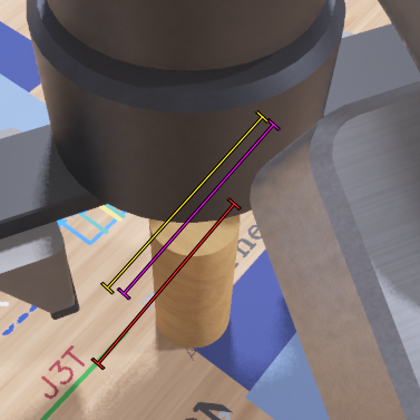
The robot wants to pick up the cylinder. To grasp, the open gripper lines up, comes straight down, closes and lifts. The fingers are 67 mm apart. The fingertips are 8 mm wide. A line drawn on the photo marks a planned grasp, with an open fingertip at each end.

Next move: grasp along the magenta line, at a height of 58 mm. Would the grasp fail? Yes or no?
Yes
